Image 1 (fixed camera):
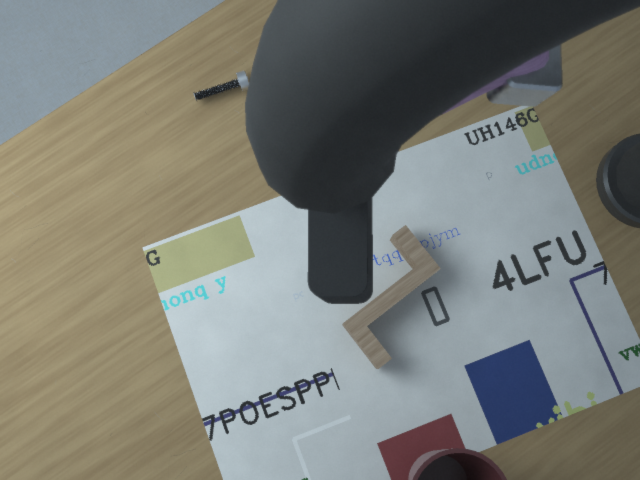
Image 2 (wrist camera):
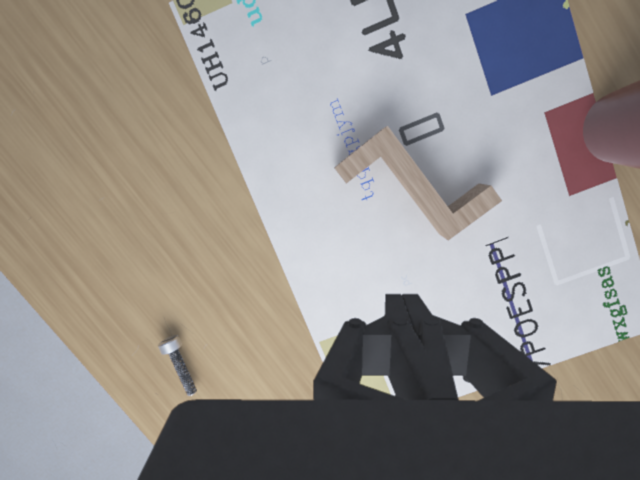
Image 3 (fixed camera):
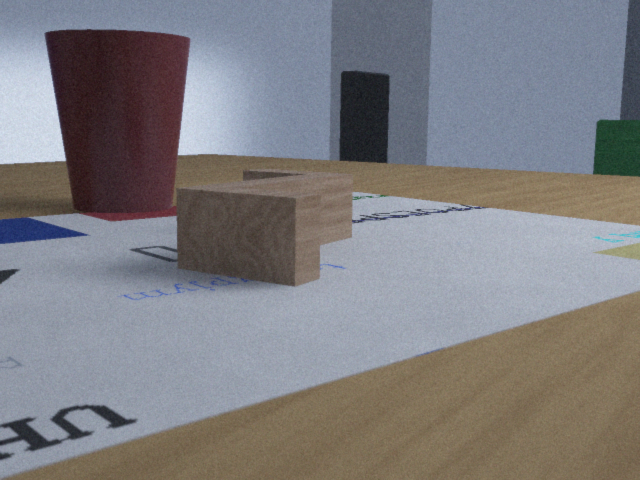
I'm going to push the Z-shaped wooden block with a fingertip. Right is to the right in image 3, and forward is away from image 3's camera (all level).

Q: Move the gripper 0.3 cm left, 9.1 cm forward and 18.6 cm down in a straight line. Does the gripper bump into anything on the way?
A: No
